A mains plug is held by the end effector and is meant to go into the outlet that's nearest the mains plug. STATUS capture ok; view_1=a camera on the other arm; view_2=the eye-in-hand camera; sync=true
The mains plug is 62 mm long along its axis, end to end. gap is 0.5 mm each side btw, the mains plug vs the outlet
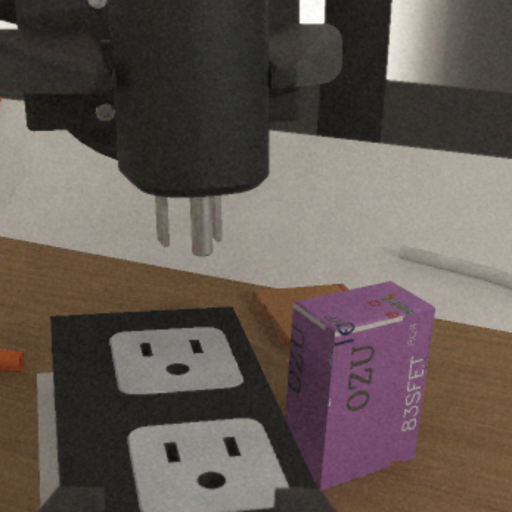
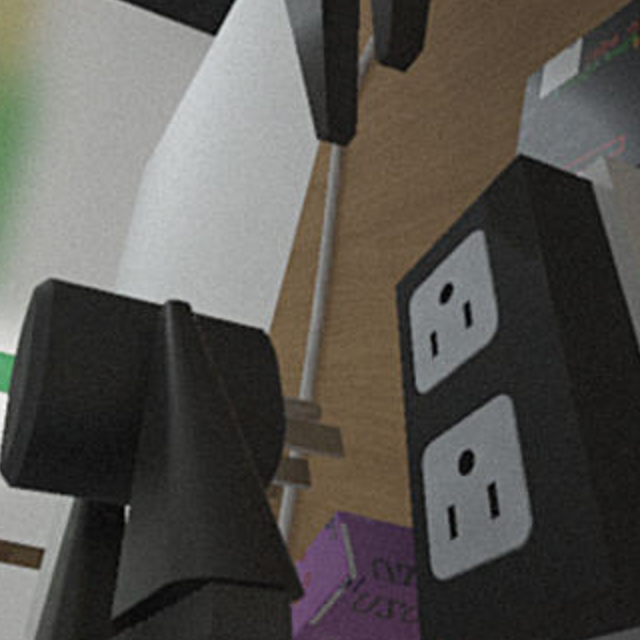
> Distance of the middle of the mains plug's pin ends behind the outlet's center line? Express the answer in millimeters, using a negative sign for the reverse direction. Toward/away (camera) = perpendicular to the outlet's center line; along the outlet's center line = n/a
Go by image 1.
-4.2
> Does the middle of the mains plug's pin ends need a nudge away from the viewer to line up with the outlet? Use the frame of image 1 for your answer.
yes
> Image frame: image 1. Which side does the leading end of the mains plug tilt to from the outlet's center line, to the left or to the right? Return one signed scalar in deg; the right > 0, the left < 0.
3
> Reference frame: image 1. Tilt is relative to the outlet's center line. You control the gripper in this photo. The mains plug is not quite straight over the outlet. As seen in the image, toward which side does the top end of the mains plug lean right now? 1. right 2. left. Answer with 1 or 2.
2
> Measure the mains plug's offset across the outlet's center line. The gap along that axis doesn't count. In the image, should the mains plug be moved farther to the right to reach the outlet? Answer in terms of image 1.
No
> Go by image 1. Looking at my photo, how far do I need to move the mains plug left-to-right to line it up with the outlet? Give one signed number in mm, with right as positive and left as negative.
-4.5 mm
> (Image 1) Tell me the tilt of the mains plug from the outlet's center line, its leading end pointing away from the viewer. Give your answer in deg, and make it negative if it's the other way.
-5
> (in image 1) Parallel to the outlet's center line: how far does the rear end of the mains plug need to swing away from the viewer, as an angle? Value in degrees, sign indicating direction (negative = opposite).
-5
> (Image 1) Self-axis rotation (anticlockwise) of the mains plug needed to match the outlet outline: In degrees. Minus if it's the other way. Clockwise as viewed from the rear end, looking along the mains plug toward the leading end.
-6
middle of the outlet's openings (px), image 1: (174, 357)
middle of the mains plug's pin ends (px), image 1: (195, 247)
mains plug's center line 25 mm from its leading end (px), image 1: (191, 140)
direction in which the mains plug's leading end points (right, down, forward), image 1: [0.00, 0.95, 0.32]
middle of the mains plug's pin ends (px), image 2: (321, 438)
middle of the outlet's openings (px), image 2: (469, 488)
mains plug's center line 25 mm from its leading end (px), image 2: (207, 415)
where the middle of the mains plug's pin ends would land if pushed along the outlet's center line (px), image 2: (455, 473)
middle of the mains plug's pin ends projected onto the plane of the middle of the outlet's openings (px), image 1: (192, 366)
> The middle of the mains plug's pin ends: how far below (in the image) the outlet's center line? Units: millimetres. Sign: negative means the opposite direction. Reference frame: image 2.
-2.2
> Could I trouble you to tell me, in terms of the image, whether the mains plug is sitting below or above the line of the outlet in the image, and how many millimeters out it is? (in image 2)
Above, 2.2 mm
